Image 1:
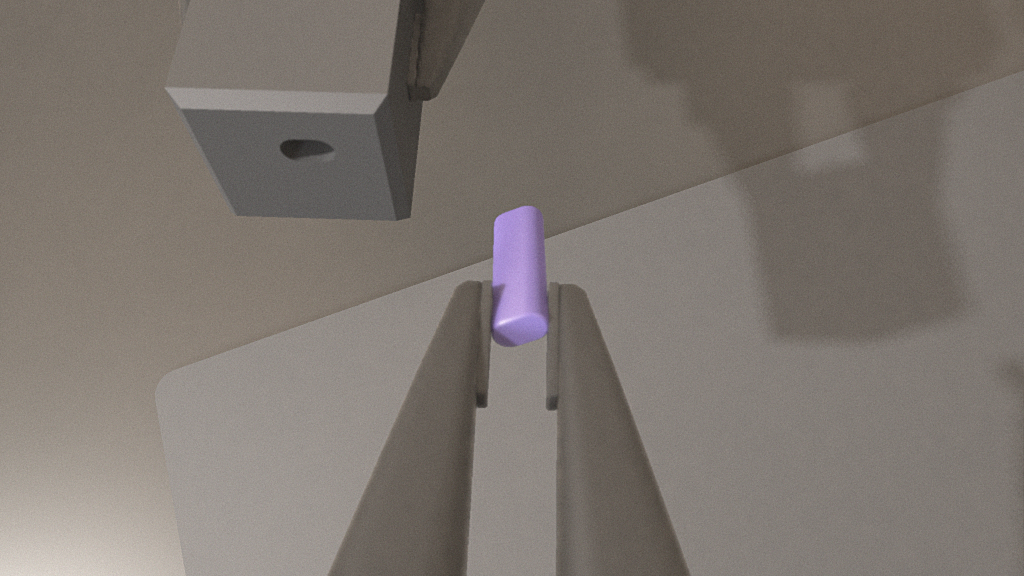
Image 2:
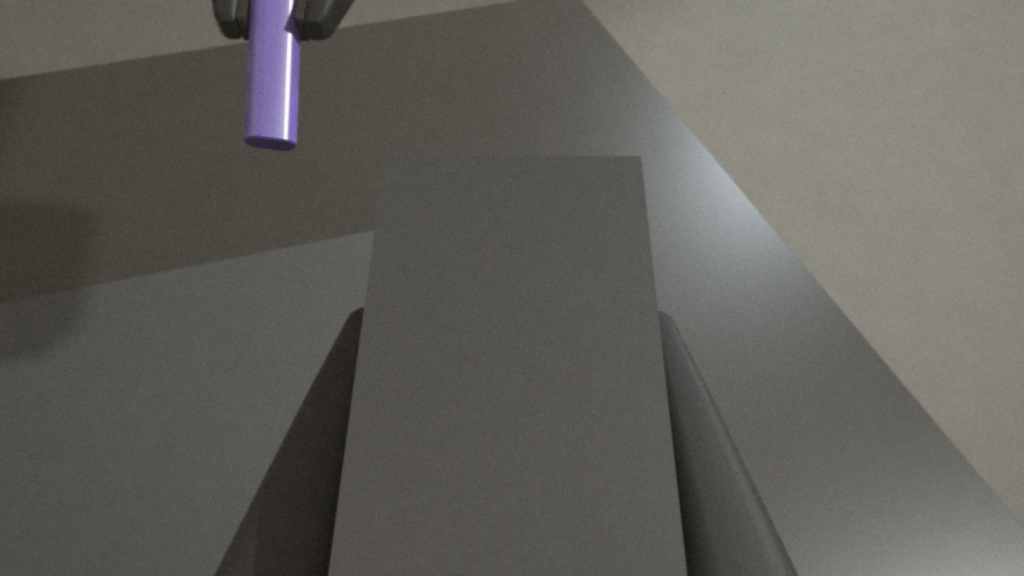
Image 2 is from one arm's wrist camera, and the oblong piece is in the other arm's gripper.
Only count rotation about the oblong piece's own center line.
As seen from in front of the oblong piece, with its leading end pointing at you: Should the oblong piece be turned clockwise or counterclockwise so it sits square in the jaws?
Counterclockwise
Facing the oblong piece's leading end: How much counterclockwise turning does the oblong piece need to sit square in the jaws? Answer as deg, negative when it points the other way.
24
